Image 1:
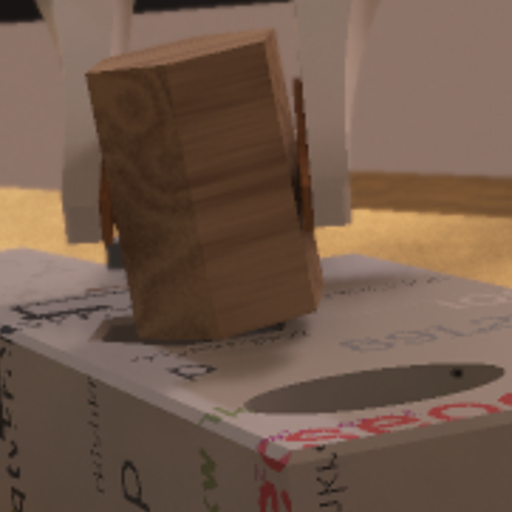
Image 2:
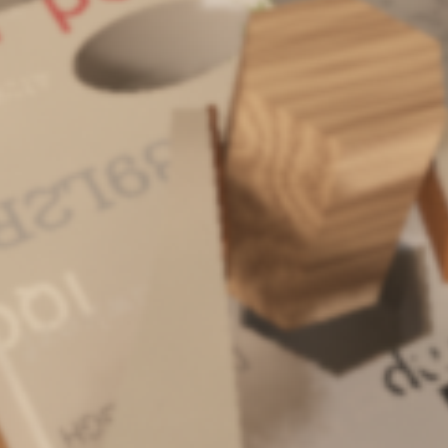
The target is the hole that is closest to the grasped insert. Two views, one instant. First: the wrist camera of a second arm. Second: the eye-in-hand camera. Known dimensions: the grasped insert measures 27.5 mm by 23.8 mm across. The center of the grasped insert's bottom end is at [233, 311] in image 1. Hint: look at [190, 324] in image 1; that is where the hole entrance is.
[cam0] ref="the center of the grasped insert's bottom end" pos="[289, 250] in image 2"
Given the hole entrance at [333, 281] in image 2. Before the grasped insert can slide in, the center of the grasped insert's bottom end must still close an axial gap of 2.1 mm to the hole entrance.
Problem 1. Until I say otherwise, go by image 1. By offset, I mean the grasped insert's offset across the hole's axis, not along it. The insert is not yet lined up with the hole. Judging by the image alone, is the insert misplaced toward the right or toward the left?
Toward the right
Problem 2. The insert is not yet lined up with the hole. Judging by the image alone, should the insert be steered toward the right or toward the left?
Toward the left
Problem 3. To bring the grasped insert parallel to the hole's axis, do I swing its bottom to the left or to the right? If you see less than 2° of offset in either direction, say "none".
left
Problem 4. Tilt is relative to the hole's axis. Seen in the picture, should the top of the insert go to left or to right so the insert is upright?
right
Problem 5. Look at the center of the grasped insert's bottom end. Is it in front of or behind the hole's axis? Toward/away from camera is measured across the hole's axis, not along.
in front
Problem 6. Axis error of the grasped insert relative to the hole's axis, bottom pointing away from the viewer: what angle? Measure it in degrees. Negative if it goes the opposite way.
3
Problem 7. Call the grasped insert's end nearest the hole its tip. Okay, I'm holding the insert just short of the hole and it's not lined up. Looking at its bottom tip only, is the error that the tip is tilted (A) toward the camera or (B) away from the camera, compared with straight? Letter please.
B
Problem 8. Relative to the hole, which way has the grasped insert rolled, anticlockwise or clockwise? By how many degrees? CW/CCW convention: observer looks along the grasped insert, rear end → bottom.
clockwise, 3°
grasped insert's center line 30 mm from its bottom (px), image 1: [189, 93]
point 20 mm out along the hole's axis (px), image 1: [179, 177]
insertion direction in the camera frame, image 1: [0.08, 1.00, 0.01]
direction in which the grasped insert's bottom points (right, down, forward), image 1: [0.20, 0.98, 0.07]
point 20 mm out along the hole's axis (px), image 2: [349, 193]
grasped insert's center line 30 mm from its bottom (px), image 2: [334, 98]
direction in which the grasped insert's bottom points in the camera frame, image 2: [-0.11, 0.72, 0.69]
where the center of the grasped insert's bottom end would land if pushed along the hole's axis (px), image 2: [288, 258]
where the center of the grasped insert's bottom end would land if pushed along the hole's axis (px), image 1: [234, 326]
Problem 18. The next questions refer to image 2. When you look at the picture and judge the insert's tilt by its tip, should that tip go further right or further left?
The tip should go further right.
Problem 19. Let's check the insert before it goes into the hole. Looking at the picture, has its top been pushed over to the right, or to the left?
Right
